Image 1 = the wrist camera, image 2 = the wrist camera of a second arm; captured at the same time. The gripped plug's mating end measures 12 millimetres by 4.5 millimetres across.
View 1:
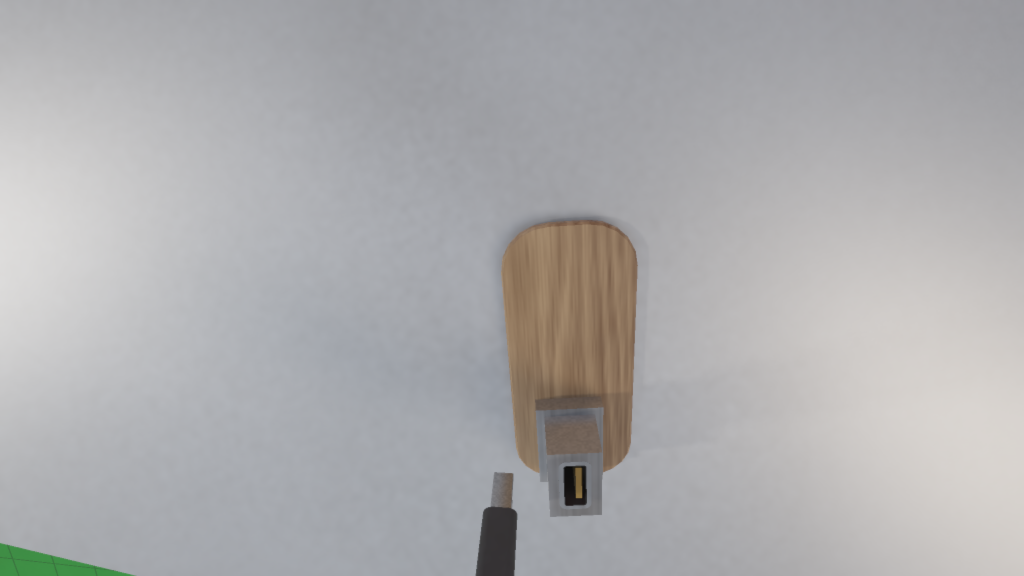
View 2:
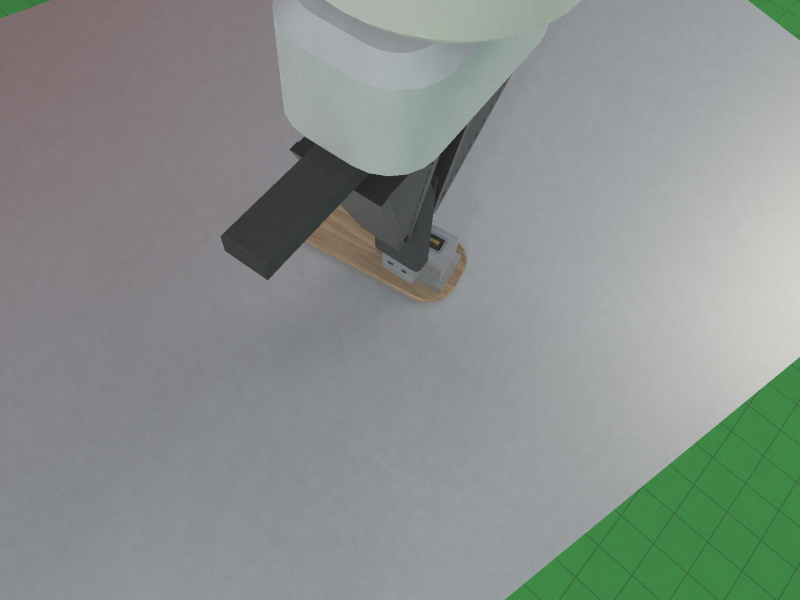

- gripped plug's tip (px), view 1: (503, 491)
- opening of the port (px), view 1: (575, 485)
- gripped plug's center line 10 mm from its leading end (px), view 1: (500, 526)
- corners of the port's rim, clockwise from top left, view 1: (563, 466), (586, 465), (586, 505), (564, 505)
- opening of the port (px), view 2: (426, 237)
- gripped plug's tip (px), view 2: (400, 270)
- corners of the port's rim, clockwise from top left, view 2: (413, 224), (445, 240), (438, 251), (406, 235)
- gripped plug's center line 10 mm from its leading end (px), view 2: (401, 255)
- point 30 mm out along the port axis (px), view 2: (435, 185)
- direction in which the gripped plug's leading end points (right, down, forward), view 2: [-0.02, 0.43, 0.90]
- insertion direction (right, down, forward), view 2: [-0.06, 0.45, 0.89]
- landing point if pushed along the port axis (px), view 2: (400, 272)
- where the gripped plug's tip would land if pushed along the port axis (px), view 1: (503, 486)
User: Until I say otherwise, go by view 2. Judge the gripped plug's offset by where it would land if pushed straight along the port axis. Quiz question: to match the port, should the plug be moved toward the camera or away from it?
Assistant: Away from it
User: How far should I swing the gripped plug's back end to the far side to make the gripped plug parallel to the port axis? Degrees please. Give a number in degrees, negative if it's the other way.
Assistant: +2
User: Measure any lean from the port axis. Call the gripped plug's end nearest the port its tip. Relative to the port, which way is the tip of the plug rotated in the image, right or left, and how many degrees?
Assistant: Right, 2 degrees
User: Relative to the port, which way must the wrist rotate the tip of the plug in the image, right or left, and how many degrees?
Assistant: Left, 2 degrees
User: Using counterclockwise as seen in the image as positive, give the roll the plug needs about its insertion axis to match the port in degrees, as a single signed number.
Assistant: 6
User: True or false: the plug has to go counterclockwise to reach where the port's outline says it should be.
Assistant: True.
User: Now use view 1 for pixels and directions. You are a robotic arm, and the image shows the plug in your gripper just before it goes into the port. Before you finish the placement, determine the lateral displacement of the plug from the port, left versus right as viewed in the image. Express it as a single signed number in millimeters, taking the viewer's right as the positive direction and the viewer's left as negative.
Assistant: -17 mm
